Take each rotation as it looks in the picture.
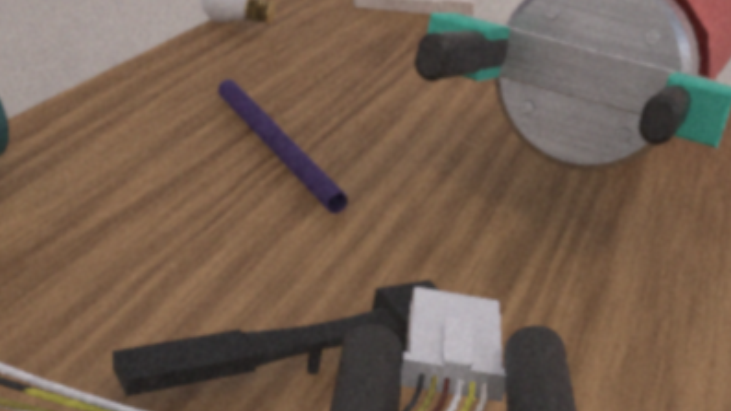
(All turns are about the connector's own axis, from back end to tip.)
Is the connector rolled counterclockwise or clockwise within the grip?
Clockwise
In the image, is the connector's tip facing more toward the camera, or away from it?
Away
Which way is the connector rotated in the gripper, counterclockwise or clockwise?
Clockwise
